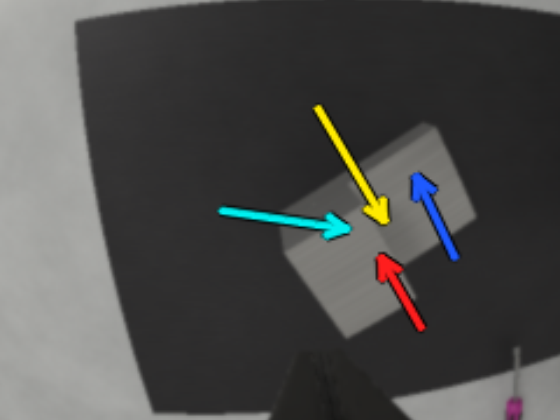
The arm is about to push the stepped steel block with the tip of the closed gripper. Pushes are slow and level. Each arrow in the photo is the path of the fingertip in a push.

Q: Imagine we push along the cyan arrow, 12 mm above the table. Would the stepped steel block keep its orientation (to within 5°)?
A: Yes.
